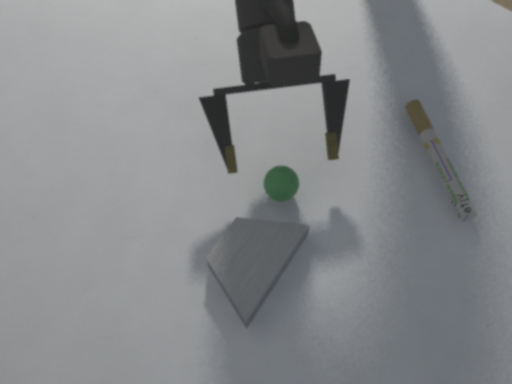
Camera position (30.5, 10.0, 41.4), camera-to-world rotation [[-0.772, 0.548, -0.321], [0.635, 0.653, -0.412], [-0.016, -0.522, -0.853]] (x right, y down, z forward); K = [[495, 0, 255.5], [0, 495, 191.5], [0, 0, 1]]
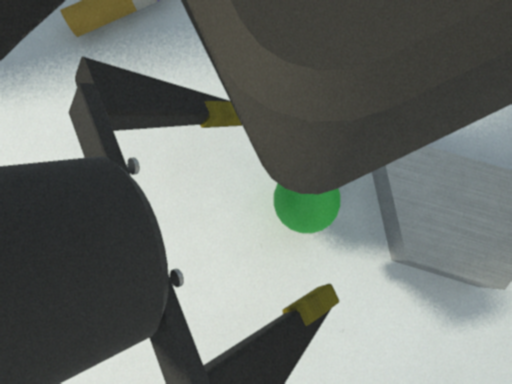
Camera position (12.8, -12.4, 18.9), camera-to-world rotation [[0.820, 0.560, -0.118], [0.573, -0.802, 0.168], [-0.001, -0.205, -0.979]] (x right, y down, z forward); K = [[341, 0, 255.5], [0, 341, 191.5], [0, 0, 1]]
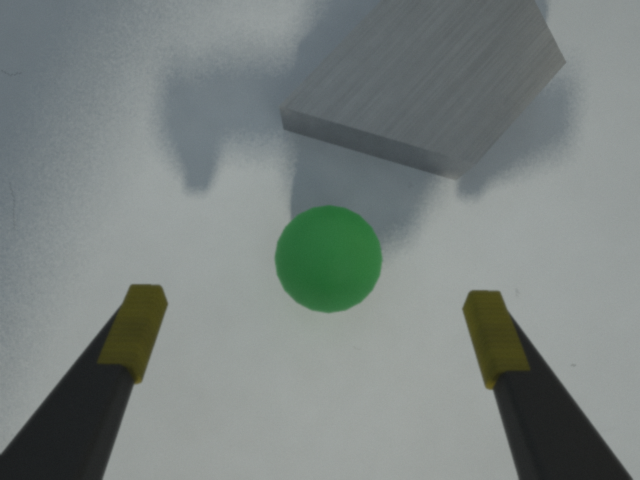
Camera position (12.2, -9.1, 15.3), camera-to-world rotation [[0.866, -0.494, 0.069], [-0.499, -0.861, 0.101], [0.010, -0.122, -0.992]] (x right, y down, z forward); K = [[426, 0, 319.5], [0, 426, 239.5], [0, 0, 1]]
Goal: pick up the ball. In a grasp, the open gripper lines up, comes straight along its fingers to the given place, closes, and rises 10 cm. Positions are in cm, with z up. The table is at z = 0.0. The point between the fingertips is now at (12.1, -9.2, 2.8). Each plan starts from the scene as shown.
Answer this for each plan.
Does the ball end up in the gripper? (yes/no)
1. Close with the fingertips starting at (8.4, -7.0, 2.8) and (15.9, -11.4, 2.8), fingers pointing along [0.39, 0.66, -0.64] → no
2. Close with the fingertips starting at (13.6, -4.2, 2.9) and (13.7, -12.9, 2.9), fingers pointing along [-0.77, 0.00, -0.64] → no
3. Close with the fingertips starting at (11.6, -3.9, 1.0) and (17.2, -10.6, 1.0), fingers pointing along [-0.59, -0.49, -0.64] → no
